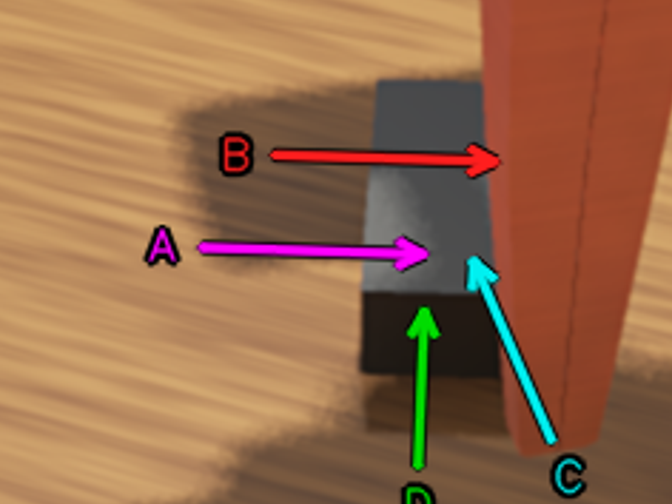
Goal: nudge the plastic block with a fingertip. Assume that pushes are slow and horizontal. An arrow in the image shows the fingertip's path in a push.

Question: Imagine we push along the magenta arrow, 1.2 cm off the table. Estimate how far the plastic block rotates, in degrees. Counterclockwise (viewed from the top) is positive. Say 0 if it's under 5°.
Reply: 24
